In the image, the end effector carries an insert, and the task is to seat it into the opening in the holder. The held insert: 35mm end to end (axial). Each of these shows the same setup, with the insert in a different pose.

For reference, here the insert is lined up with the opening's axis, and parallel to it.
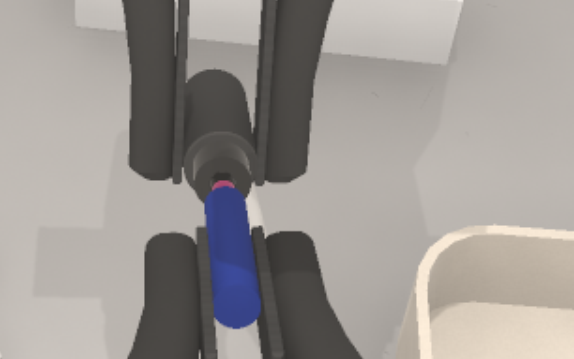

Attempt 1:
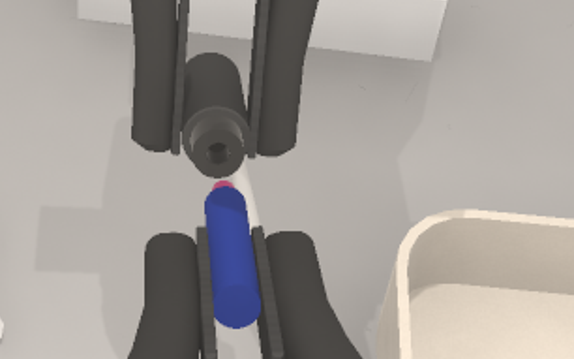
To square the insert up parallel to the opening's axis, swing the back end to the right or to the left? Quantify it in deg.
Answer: 0.0 degrees
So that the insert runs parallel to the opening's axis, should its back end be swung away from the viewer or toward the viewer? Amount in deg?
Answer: toward, 0.3 degrees

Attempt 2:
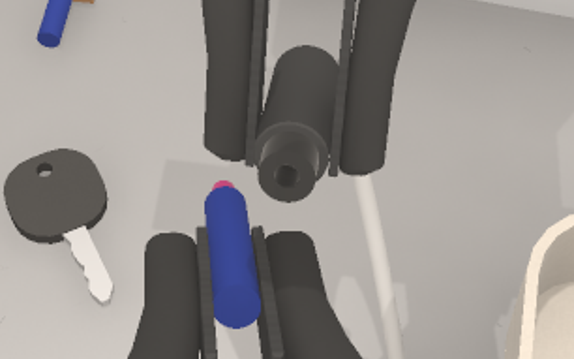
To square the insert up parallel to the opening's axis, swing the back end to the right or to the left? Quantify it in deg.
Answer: left, 9.6 degrees
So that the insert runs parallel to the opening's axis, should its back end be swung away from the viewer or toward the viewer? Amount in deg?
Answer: away, 7.6 degrees

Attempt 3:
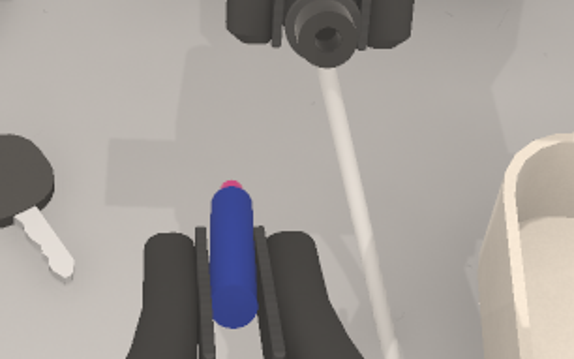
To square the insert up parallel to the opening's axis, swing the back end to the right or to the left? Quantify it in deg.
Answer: right, 1.4 degrees

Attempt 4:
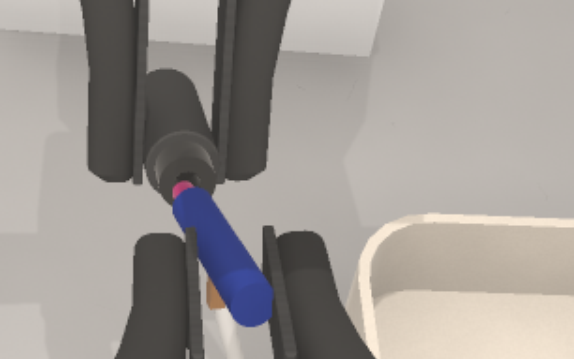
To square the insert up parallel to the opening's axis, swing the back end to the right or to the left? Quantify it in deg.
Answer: left, 8.1 degrees
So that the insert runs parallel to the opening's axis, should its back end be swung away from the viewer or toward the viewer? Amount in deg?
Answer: toward, 2.2 degrees

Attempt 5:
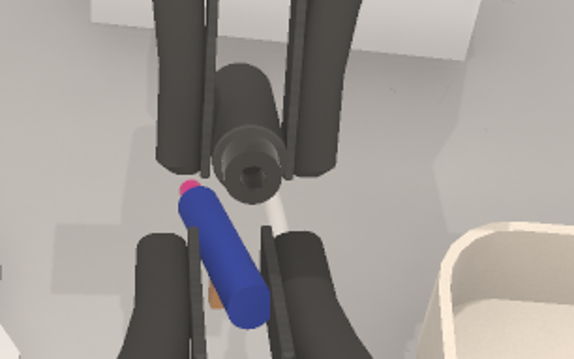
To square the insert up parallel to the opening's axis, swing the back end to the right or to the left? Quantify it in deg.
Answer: left, 11.1 degrees
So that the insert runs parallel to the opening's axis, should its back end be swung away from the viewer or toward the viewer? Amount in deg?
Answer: toward, 2.3 degrees

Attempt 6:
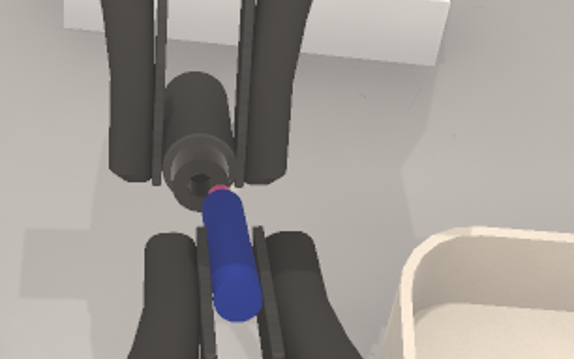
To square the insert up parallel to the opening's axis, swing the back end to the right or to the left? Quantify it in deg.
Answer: left, 1.4 degrees
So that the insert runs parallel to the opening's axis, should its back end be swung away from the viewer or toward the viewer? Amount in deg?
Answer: away, 2.6 degrees

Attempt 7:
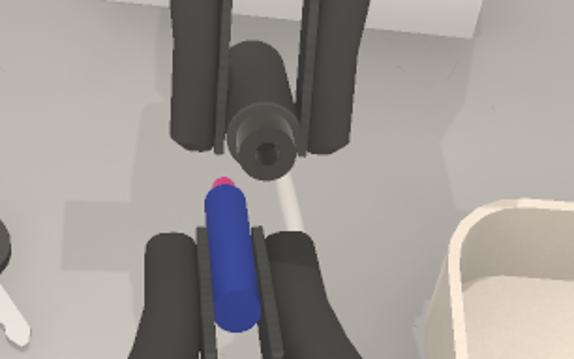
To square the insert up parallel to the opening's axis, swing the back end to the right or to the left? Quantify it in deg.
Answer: right, 0.2 degrees
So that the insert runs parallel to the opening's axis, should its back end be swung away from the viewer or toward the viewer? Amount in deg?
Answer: toward, 1.1 degrees
